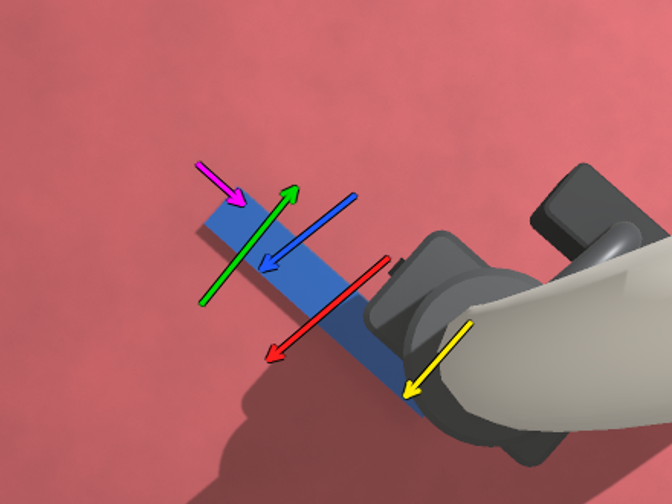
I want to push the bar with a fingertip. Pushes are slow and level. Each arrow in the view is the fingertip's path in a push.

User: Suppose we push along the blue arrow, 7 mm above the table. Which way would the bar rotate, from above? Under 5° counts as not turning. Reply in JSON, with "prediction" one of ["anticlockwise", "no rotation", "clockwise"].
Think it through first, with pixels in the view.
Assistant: The push goes from [354, 195] to [262, 268].
In the view, it goes mostly left.
The center of mass is at [331, 301].
The push's line passes above the center of mass.
Pushing left, above the center of mass, turns it counterclockwise.
Answer: {"prediction": "anticlockwise"}
